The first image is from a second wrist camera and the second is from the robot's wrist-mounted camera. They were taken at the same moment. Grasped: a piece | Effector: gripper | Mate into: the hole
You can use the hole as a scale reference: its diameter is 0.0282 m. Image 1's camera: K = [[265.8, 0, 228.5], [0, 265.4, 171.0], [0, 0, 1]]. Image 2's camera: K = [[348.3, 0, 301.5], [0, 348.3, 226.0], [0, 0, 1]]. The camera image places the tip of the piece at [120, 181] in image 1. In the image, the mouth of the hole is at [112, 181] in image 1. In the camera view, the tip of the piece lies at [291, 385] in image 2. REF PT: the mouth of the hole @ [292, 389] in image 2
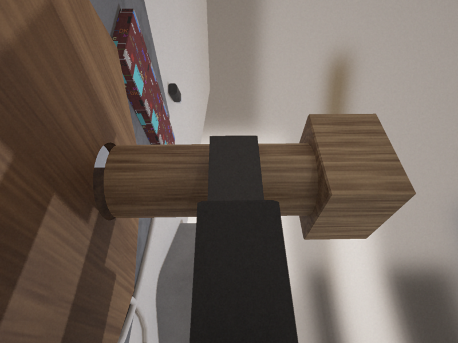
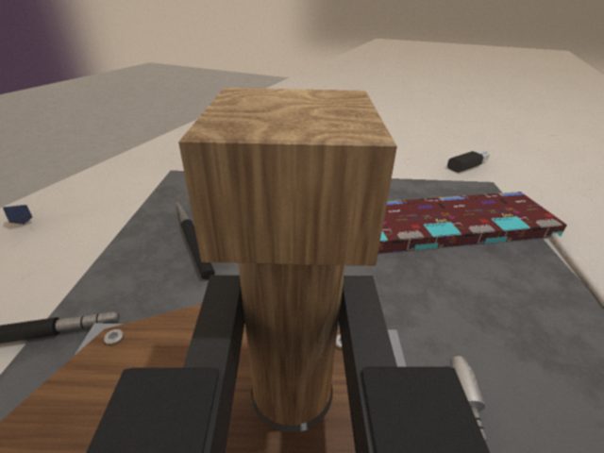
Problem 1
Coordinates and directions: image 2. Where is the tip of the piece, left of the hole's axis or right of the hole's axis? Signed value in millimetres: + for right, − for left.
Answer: 0
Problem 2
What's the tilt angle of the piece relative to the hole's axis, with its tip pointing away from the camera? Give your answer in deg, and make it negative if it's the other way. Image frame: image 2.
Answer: 0.0
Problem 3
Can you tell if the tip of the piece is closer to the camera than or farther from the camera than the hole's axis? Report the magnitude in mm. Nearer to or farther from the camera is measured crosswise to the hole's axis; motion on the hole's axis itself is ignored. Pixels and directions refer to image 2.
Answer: 0 mm
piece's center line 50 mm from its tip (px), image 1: [257, 179]
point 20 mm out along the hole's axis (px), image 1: [167, 180]
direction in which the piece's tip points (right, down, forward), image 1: [-1.00, 0.01, -0.01]
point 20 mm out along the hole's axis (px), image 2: [292, 353]
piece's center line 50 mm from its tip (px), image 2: [291, 275]
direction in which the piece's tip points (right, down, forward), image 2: [-0.02, 0.82, 0.57]
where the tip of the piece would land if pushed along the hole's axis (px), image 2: [291, 389]
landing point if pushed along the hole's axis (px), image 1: [112, 181]
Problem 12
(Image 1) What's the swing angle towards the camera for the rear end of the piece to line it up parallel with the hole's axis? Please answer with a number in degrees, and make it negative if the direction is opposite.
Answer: 0.0
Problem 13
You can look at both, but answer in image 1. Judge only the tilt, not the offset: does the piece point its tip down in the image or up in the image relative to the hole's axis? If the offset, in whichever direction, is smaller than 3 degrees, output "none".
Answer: none
